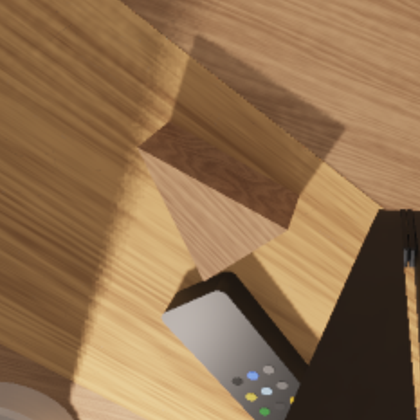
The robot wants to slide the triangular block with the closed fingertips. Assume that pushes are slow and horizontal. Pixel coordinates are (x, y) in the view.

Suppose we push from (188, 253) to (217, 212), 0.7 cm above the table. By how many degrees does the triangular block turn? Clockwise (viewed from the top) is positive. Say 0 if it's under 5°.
-28
